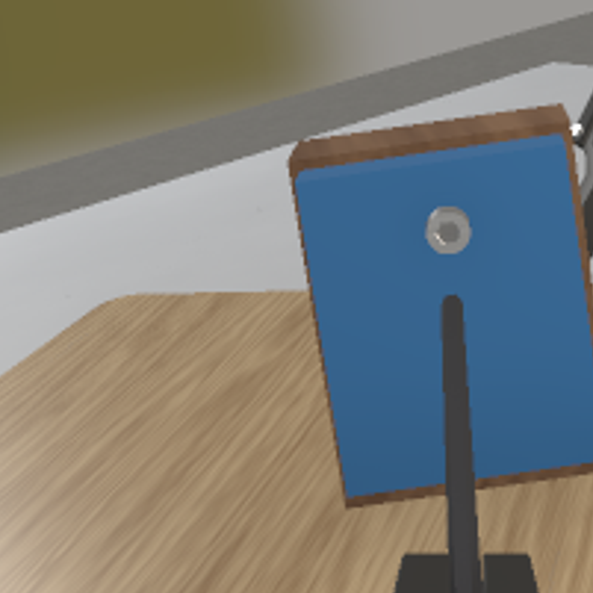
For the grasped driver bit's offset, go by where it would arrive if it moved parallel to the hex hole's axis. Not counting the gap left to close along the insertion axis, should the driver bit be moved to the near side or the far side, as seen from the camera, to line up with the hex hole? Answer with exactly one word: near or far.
near
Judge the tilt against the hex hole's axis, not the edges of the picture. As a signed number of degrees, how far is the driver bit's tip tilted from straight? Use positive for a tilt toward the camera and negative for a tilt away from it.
+5°
